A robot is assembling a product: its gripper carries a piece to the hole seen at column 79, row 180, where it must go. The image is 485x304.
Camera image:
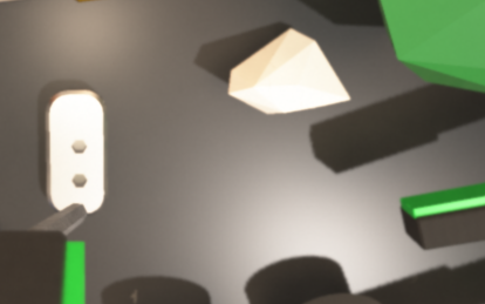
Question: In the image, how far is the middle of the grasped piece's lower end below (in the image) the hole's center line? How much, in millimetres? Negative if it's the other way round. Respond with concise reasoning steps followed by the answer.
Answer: Tip at (77, 212), hole at (79, 180)
Gap along the axis ≈ 43.7 mm
Pushed straight in, it lands at (80, 164)
Its miss has a component of 15.8 px up in the image
Scale that way ≈ 3.47 px/mm
Offset = 15.8 / 3.47 = 4.6 mm
Final answer: -4.6
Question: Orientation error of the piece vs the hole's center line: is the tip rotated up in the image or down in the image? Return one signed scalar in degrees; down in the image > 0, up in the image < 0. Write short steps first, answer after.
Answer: Tip at (77, 212)
20 mm back along its center line: (56, 227)
If it were straight, that would be at (76, 247)
The difference has a component of 18.6 px up in the image
At about 5.5 px/mm, that's 18.6 / 5.5 = 3.4 mm
Its back end leans asin(3.4 / 20) = 10° that way, so its tip points down in the image
Final answer: 10
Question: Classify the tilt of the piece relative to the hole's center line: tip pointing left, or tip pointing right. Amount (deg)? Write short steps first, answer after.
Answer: Tip at (77, 212)
20 mm back along its center line: (56, 227)
If it were straight, that would be at (76, 247)
The difference has a component of 20.0 px left
At about 5.63 px/mm, that's 20.0 / 5.63 = 3.6 mm
Its back end leans asin(3.6 / 20) = 10° that way, so its tip points right
Final answer: right, 10°
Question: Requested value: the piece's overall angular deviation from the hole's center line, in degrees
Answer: 14°
